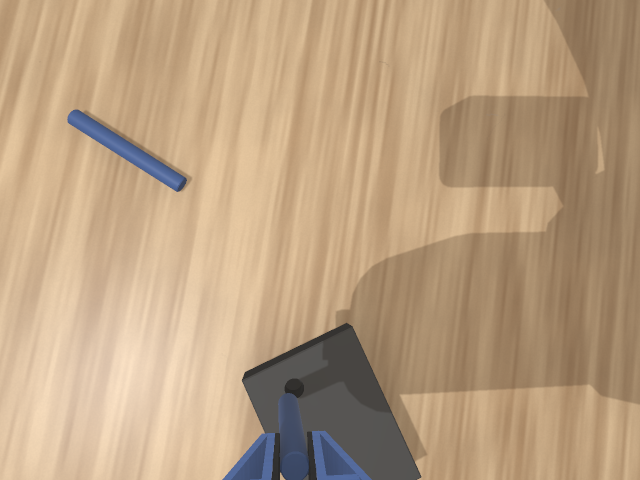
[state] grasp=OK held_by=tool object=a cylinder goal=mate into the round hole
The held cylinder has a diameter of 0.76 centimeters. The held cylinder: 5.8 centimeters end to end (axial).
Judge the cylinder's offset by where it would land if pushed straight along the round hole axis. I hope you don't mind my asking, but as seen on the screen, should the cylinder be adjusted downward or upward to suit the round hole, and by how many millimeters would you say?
Upward, 3 mm
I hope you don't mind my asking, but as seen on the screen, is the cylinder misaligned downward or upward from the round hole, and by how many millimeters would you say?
Downward, 3 mm
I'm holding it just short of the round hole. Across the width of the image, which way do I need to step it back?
To the right.
